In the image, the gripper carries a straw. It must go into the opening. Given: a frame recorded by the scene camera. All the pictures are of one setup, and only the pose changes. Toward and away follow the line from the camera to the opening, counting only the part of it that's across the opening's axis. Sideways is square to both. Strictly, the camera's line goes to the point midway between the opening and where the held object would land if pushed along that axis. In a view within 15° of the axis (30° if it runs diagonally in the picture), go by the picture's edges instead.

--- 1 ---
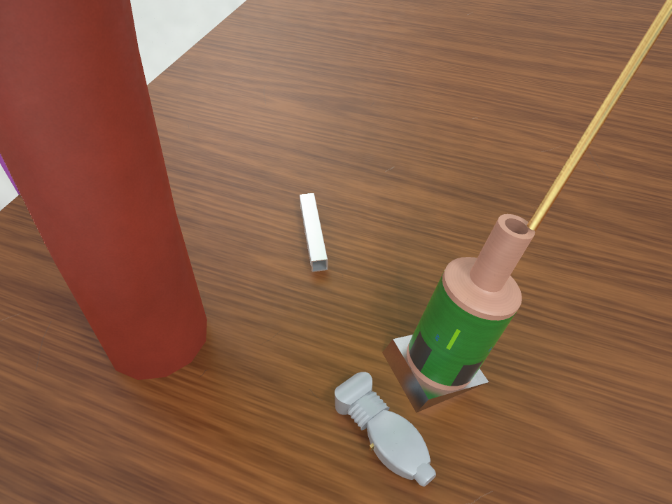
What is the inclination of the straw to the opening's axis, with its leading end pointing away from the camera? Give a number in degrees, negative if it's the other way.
-13

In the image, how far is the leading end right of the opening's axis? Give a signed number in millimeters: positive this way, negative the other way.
5

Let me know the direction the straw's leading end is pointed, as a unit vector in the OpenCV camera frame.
[-0.35, 0.81, 0.48]

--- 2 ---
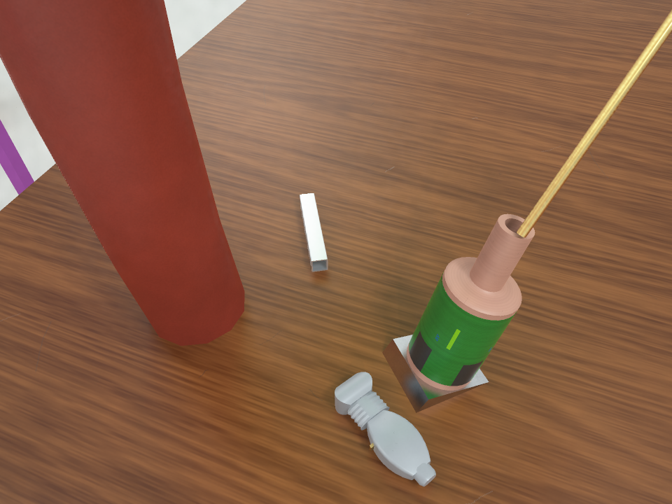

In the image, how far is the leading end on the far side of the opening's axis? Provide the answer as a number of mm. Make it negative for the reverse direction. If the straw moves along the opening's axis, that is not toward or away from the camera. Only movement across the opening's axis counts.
-6

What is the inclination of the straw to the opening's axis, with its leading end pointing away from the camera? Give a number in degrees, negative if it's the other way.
-21

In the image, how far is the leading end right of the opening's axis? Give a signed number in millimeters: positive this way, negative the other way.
3

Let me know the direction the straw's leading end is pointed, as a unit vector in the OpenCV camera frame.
[-0.45, 0.81, 0.38]

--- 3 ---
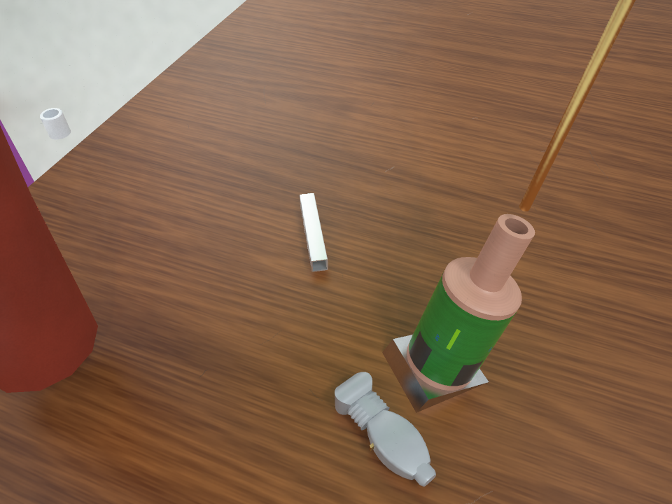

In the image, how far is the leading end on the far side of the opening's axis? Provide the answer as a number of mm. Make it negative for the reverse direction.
2

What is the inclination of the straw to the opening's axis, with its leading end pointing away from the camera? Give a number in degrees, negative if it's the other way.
10

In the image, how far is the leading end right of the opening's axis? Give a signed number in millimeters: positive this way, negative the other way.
-1

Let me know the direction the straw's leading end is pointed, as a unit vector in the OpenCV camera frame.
[-0.09, 0.65, 0.75]

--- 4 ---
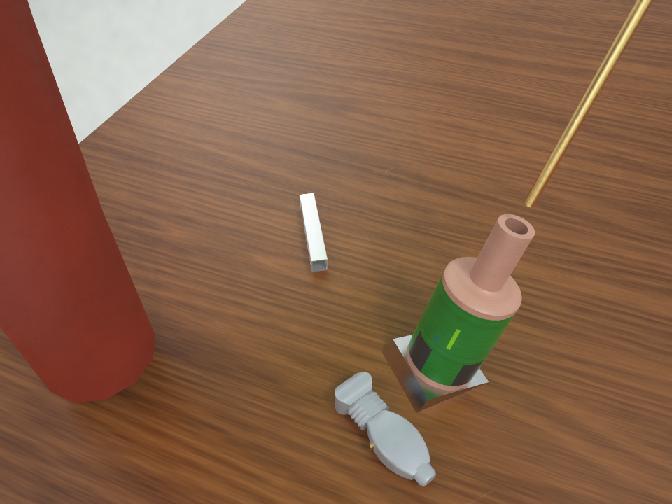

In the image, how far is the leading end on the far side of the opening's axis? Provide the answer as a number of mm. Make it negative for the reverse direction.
0

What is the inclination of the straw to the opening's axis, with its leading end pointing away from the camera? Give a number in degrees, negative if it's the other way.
0

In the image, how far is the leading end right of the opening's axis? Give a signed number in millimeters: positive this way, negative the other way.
0

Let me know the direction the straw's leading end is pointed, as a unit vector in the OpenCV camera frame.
[-0.22, 0.73, 0.65]

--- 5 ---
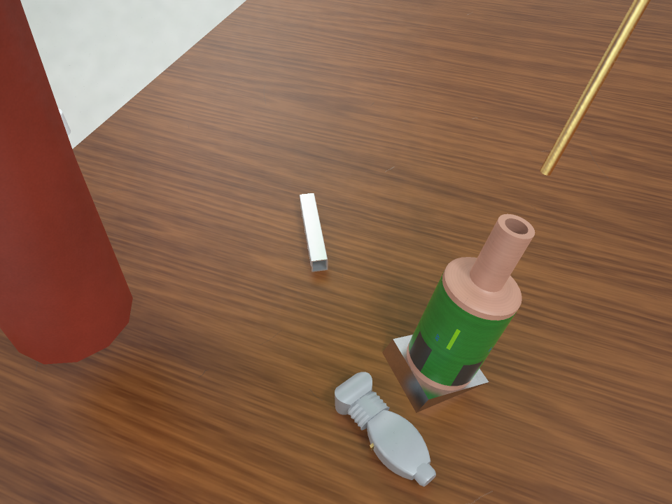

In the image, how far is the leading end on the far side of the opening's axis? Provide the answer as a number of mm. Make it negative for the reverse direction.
-3

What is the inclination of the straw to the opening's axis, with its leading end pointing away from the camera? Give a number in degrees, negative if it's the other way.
1

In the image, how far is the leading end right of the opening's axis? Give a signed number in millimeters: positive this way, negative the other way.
-1

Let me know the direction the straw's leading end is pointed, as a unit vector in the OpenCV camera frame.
[-0.21, 0.72, 0.66]
